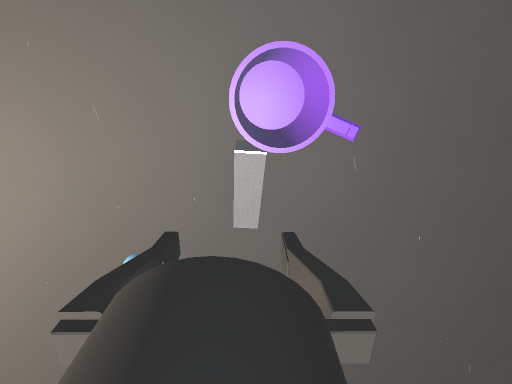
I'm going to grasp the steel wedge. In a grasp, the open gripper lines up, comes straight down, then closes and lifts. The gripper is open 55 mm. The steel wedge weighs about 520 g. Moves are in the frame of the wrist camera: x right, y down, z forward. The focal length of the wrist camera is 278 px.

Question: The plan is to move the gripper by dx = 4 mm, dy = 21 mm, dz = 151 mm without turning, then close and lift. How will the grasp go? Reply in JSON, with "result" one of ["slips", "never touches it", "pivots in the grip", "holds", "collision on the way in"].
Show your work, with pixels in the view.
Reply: Open fingertips: (221, 236) and (272, 237)
Their height above the table: 11 mm
Way in: clear.
Between the pads: nothing. They close 8 mm short of it.
Answer: {"result": "never touches it"}
